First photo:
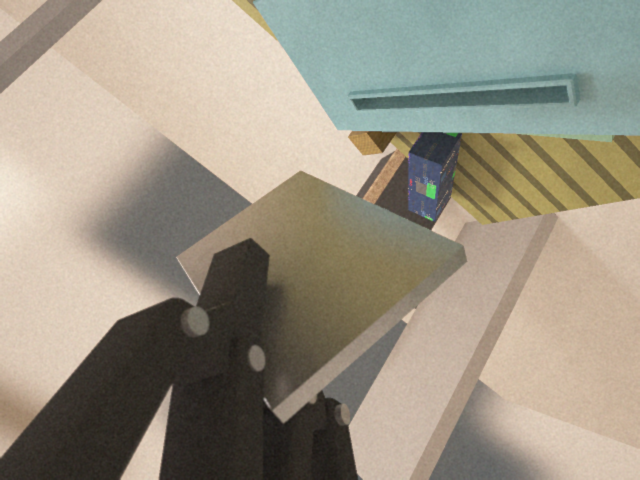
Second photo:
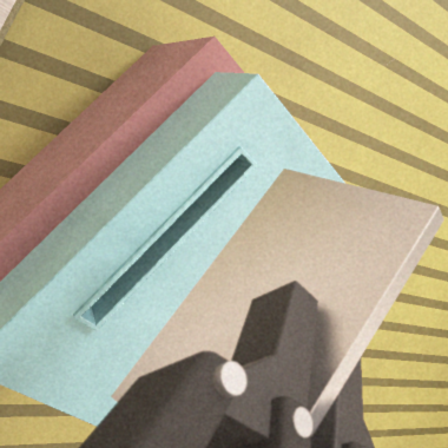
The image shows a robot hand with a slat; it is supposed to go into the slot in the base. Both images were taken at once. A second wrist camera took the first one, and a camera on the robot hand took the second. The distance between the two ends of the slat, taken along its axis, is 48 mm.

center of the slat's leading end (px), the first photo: (365, 204)
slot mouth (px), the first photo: (438, 101)
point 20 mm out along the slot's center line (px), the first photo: (405, 151)
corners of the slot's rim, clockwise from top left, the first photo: (350, 99), (565, 86), (568, 103), (357, 110)
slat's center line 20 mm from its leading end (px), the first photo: (307, 248)
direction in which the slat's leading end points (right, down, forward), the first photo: [0.77, -0.59, 0.24]
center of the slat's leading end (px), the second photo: (210, 277)
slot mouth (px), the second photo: (170, 237)
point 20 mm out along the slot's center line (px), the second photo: (186, 257)
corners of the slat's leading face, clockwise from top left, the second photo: (283, 168), (292, 179), (126, 402), (110, 396)
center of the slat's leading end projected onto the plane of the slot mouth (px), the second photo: (173, 234)
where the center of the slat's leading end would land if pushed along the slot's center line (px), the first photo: (434, 101)
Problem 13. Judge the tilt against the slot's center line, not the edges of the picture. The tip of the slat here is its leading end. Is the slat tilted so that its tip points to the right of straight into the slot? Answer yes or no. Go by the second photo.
no
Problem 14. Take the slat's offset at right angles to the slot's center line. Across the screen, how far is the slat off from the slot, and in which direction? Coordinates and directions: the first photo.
0.9 mm to the left
